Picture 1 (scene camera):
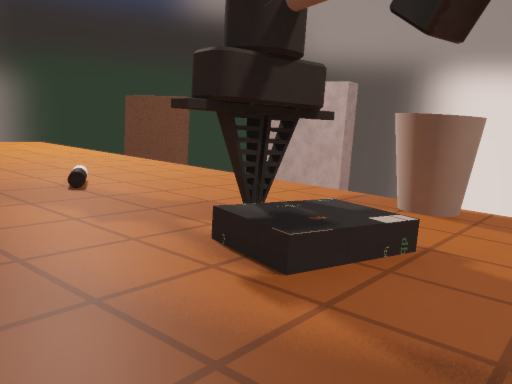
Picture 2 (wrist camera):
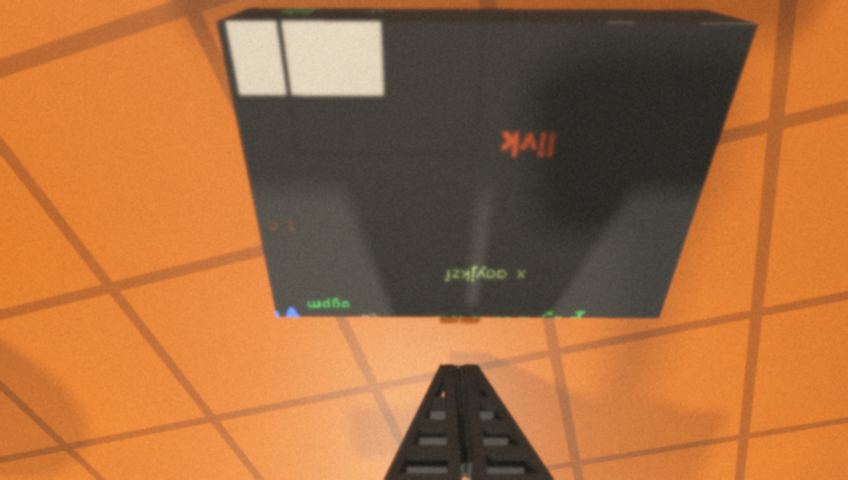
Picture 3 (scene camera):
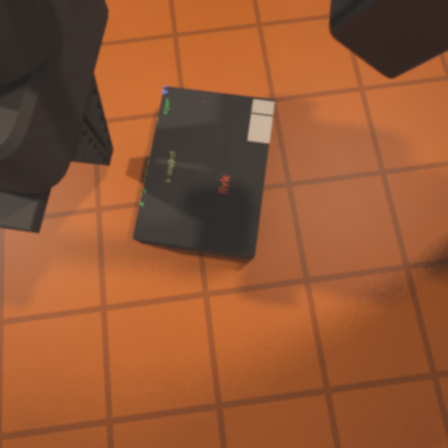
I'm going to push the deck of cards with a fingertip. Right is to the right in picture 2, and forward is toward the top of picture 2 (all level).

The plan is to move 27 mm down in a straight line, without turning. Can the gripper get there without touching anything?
No
